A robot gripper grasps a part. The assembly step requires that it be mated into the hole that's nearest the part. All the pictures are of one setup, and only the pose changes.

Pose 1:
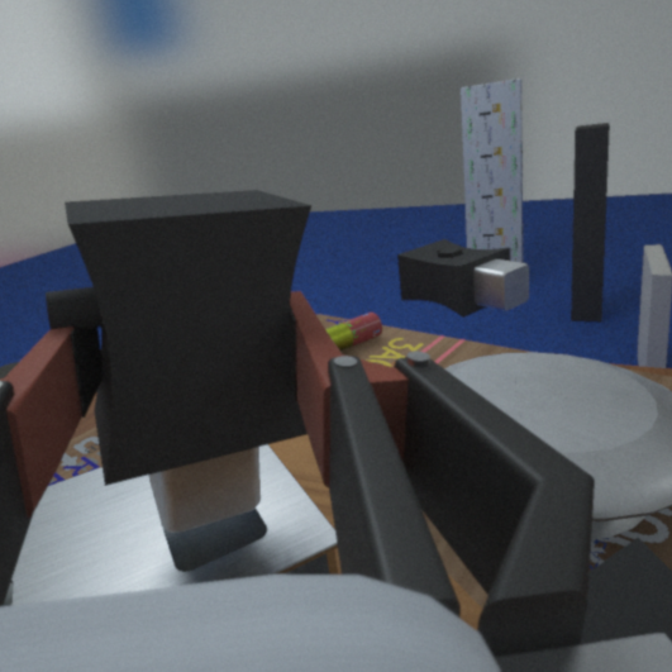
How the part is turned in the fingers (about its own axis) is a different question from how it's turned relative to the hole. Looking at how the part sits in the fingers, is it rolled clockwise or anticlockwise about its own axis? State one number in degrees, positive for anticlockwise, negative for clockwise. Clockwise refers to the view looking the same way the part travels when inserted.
16
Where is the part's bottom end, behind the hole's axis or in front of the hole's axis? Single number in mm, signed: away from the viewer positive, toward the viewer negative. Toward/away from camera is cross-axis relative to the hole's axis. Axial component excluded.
-7
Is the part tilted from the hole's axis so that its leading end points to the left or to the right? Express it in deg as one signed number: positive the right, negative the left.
-7

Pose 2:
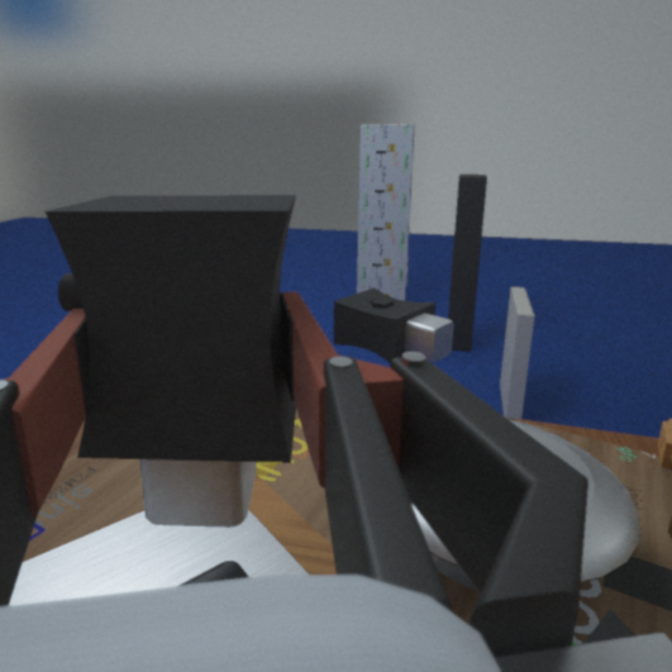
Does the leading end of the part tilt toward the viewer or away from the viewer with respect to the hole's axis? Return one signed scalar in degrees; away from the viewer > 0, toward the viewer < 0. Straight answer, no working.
-2
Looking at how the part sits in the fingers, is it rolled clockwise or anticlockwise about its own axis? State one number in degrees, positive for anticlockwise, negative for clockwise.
-11
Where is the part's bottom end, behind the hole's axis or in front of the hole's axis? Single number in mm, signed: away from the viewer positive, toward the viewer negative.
2
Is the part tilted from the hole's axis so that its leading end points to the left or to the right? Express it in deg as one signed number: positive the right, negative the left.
-1

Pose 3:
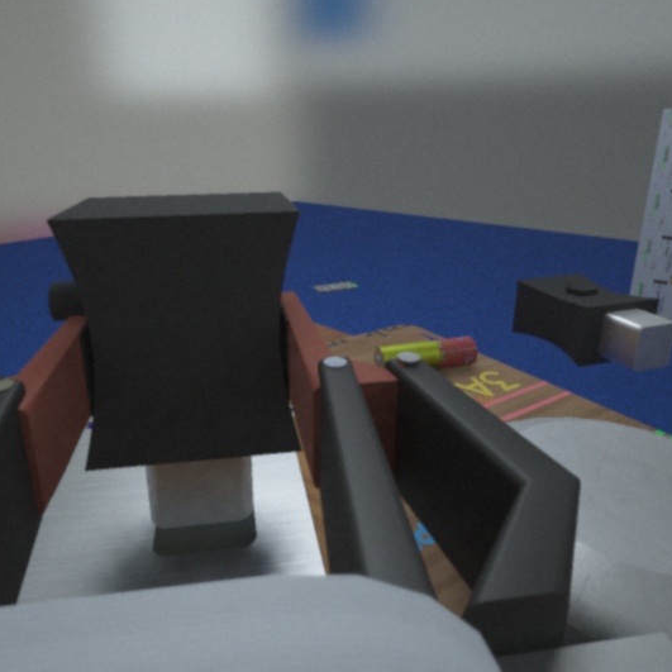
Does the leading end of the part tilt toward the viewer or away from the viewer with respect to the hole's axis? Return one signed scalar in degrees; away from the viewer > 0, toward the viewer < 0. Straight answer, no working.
0
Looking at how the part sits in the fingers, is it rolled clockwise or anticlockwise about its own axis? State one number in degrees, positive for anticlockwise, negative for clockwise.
0
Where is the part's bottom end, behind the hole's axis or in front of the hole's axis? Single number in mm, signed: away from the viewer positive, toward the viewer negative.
0
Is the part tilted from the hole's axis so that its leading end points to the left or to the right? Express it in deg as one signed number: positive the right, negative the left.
0

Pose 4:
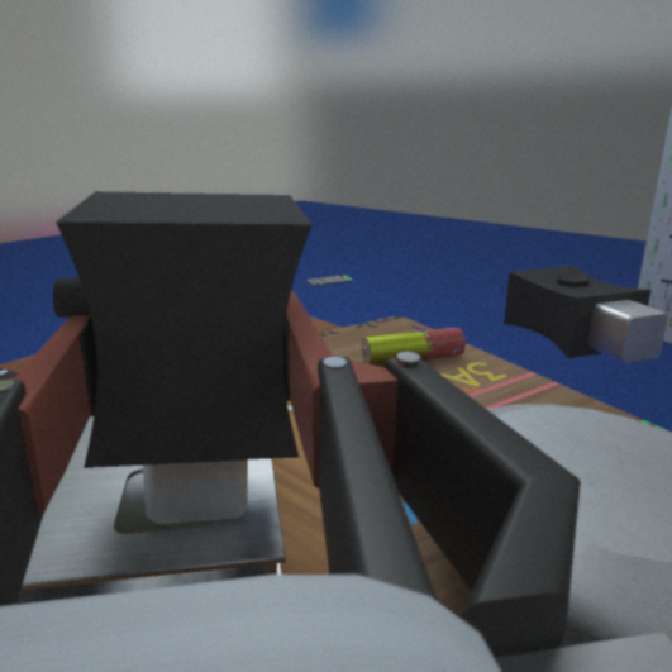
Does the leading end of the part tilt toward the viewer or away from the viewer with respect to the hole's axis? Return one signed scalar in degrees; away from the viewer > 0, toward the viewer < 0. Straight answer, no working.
3
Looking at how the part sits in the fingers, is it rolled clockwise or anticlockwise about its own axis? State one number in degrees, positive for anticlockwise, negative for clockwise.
0
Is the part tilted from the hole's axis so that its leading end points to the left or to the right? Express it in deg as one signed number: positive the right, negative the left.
-2

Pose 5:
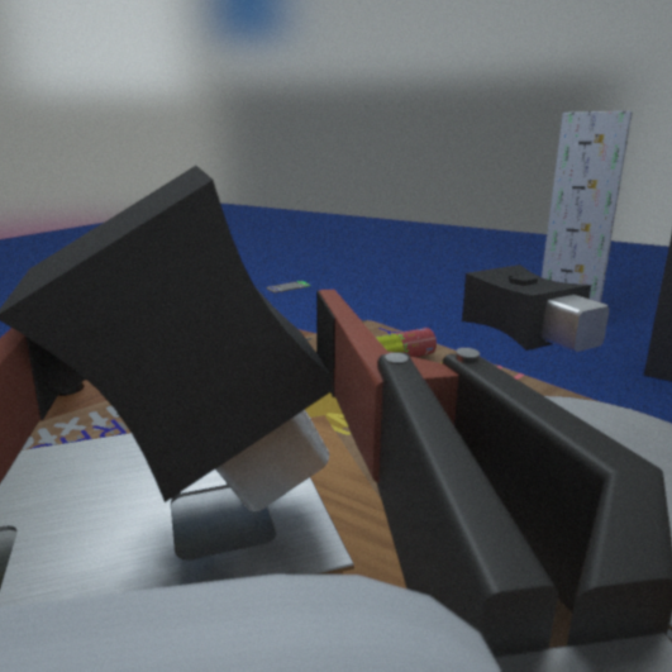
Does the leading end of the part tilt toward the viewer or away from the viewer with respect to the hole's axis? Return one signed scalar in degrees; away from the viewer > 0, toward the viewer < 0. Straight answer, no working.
6
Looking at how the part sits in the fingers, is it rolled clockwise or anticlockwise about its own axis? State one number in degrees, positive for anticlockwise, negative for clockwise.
9
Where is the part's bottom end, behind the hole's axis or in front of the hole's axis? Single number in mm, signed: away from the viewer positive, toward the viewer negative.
5
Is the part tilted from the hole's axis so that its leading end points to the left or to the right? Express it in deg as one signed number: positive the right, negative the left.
29

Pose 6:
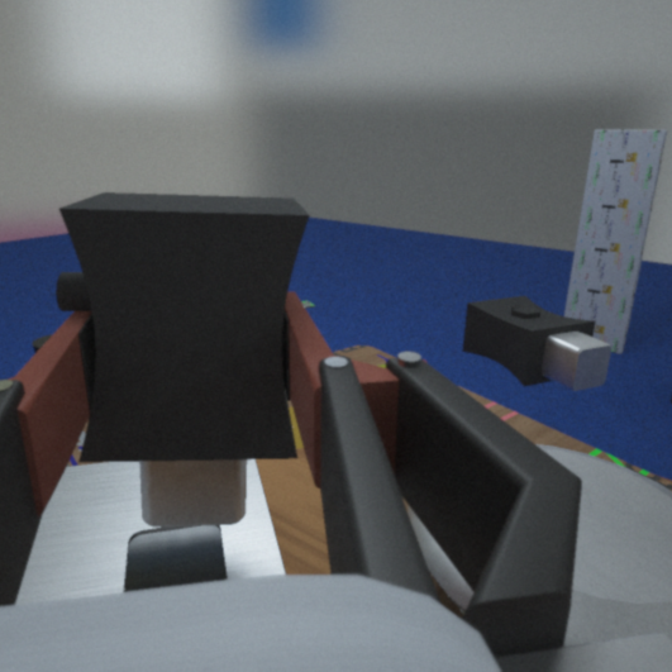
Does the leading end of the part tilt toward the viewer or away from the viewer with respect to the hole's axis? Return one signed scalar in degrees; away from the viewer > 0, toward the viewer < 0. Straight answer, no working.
-1
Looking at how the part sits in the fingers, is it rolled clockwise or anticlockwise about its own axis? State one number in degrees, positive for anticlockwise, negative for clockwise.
-2
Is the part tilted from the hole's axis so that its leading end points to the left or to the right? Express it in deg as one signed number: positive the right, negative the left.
-2

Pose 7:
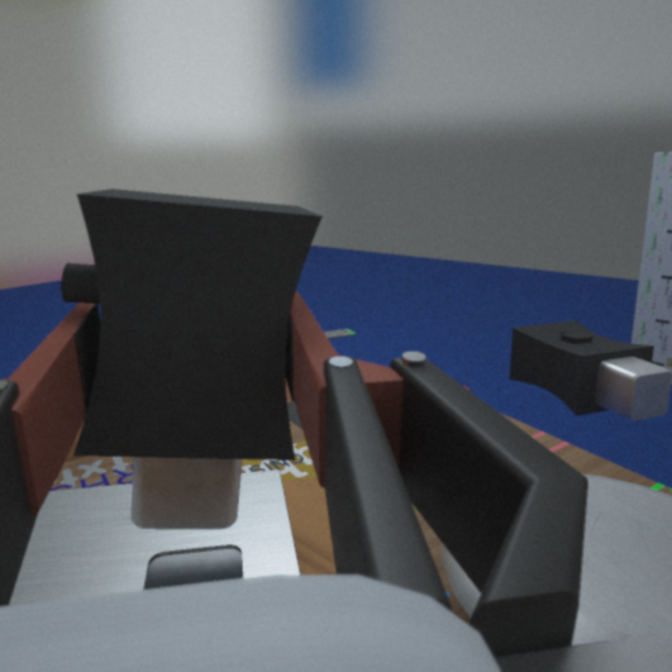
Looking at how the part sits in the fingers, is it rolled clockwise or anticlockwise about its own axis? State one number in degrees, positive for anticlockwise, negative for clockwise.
0
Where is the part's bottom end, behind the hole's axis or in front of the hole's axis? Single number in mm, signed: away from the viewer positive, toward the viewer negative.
2
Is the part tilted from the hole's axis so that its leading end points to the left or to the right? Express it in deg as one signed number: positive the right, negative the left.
-7

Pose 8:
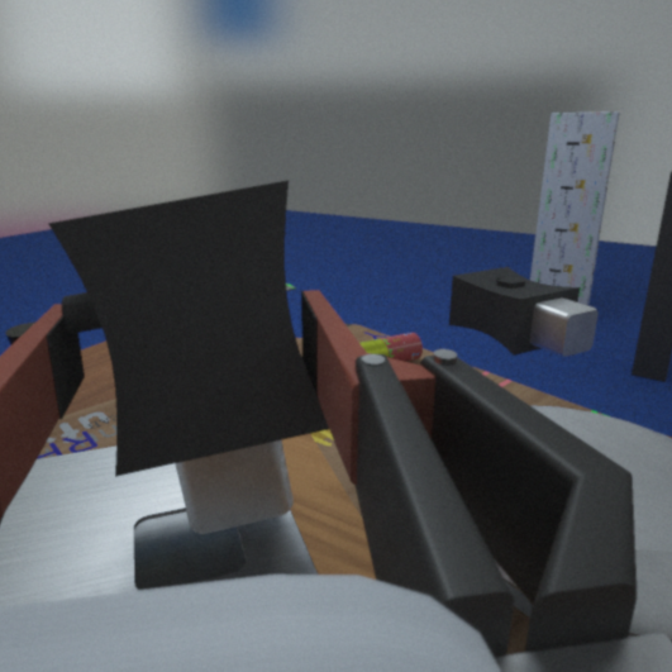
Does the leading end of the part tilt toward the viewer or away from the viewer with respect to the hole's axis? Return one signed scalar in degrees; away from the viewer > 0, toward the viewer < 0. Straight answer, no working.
-8
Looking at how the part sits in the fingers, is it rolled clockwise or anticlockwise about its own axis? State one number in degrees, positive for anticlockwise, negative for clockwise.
-1
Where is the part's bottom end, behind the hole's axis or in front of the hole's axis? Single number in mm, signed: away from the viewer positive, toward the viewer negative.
4
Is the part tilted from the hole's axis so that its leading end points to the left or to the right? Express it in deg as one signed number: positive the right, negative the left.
8
